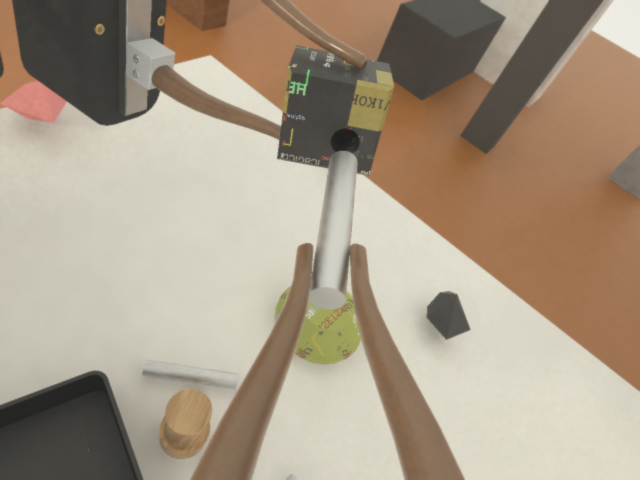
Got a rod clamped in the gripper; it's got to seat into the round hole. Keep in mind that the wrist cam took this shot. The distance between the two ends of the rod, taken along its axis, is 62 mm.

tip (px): x=343, y=162
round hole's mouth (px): x=345, y=142
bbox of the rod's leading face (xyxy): [329, 150, 357, 173]
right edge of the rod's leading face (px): x=357, y=163
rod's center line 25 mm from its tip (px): x=338, y=207
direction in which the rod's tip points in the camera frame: [0.11, -0.73, 0.68]
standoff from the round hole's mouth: 11.0 mm
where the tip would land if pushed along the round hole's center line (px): x=343, y=149
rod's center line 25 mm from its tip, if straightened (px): x=342, y=198
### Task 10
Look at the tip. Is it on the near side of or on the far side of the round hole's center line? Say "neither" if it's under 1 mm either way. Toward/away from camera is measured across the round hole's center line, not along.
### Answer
far side
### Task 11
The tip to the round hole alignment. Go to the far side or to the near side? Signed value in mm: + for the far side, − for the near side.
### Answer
-3.0
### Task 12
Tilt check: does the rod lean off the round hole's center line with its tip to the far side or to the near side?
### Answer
near side
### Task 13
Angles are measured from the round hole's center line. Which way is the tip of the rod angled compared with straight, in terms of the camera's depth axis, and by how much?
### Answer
Toward the camera, 9°
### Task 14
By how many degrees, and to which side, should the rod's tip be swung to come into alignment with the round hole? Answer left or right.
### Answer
3 degrees, left
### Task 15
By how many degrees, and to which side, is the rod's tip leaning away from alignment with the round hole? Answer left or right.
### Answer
3 degrees, right
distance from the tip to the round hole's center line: 3.0 mm
